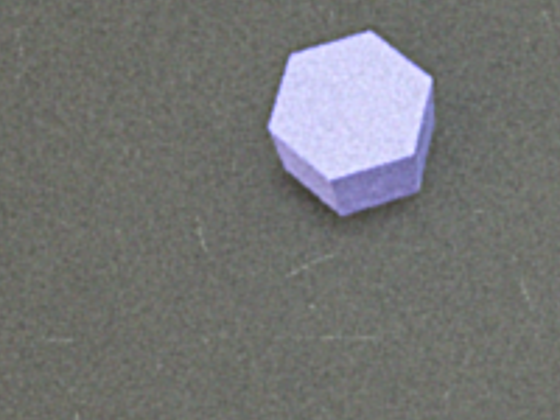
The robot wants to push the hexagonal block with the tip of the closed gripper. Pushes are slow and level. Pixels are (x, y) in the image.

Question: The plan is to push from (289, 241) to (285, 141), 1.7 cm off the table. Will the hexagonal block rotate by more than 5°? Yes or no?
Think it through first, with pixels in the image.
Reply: In the image, it goes mostly up.
The center of mass is at (355, 124).
The push's line passes left of the center of mass.
Pushing up, left of the center of mass, turns it clockwise.
Answer: Yes
